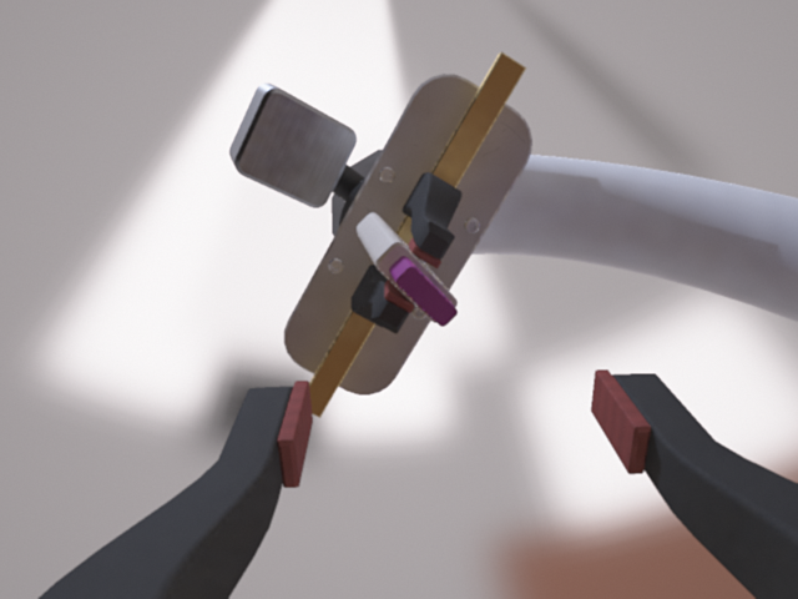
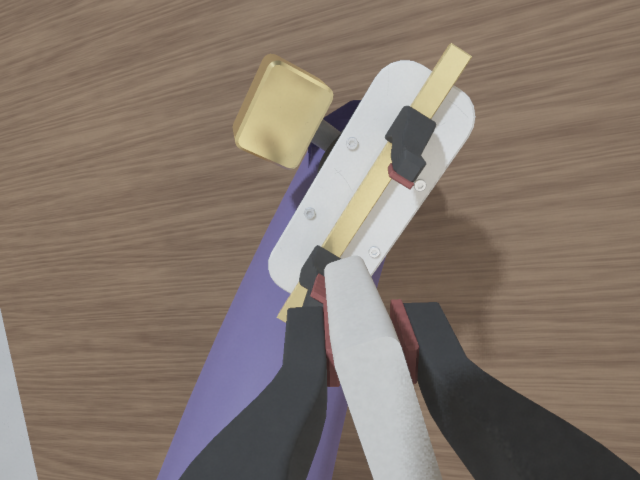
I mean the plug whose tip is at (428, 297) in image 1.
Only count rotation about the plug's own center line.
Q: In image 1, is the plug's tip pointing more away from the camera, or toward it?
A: Toward
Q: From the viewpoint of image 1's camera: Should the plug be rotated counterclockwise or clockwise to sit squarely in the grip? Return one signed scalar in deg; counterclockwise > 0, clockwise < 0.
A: 16
